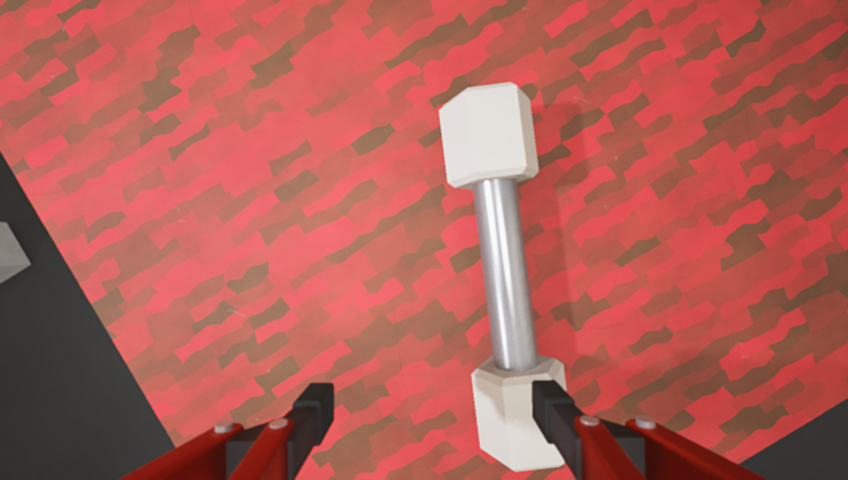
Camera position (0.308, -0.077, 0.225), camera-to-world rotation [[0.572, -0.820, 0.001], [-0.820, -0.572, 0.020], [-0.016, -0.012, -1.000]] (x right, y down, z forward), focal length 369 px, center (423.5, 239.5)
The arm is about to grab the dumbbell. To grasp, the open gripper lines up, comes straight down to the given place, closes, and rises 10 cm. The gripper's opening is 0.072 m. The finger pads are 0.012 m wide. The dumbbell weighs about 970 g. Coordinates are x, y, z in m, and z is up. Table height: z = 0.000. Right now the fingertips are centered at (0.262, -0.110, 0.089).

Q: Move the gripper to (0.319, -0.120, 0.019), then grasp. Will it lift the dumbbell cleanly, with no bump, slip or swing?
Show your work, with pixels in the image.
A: Open fingertips: (439, 273) and (568, 271)
Their height above the table: 0.019 m
Way in: clear.
The fingers overlap it by 0.015 m from their tips.
Width at the pads: 0.024 m
Once gripped, the pads press on it about 5° from head-on.
Weight: about 970 g
Center of mass: (505, 272), 0.001 m horizontally from the middle of where it's gripped
The pads can hold that.
Answer: Yes
